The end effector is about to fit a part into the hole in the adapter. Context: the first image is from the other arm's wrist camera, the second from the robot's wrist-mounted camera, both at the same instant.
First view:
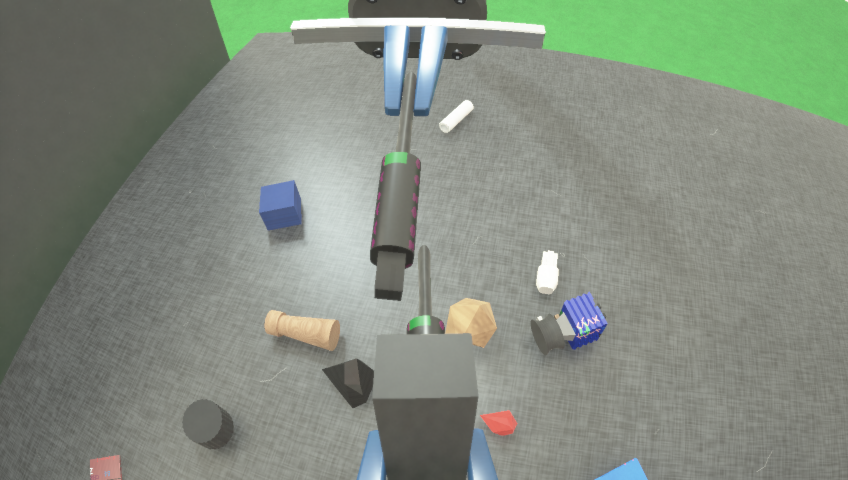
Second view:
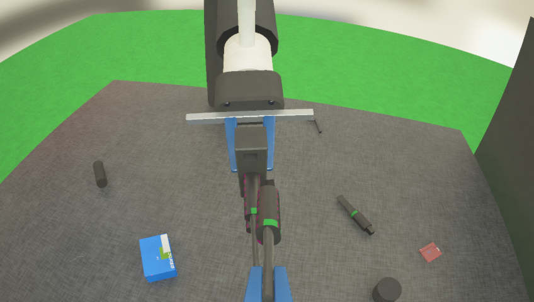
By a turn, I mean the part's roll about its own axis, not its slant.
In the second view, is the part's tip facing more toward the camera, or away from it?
away

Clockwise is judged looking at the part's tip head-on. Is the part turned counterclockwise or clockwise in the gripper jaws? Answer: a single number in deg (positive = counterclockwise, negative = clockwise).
-7

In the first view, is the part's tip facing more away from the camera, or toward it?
toward

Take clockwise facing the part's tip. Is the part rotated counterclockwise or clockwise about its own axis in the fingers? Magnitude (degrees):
7° clockwise
